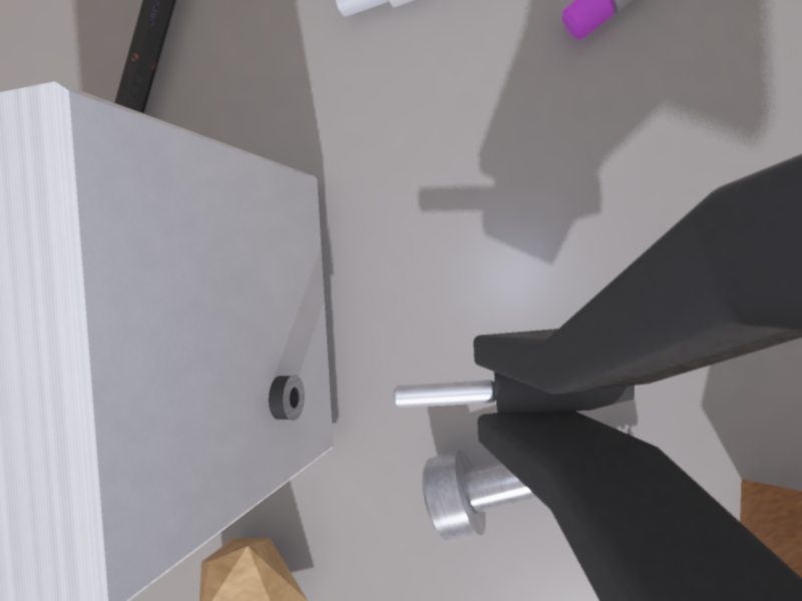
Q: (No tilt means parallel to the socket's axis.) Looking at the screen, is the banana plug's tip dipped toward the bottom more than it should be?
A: Yes

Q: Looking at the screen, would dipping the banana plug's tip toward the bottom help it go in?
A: No

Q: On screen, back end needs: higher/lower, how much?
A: Lower, 4°

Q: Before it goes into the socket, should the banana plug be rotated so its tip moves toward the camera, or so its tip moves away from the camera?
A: It should be rotated so its tip moves away from the camera.

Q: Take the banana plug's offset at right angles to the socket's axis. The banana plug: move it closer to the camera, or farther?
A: Farther
